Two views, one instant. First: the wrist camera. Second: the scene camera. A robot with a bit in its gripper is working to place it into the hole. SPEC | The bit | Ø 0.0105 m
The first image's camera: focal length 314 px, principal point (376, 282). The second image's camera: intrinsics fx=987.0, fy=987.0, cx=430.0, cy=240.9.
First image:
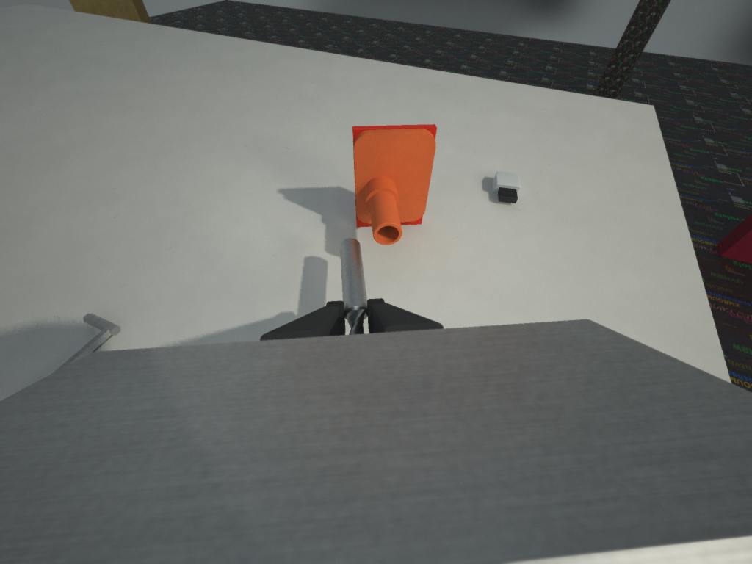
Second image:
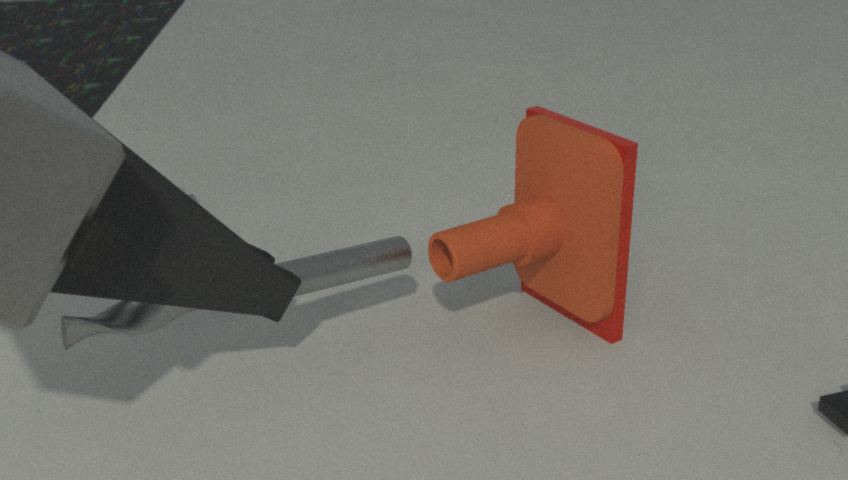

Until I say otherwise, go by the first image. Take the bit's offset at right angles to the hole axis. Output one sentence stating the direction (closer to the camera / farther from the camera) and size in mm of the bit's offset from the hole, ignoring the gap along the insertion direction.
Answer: The bit is 3.8 mm farther from the camera.
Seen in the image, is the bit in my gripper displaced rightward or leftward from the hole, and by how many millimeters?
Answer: Leftward, 19.7 mm
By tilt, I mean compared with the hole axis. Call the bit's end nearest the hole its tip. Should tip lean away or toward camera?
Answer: toward
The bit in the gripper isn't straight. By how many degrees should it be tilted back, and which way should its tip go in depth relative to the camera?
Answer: 4°, tip toward the camera
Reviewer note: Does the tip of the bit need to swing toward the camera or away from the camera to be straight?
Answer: The tip needs to swing 4° toward the camera.
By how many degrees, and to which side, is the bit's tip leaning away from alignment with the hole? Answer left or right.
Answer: 2 degrees, left
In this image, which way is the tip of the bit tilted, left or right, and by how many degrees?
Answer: Left, 2 degrees
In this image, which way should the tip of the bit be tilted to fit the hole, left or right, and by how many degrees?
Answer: Right, 2 degrees
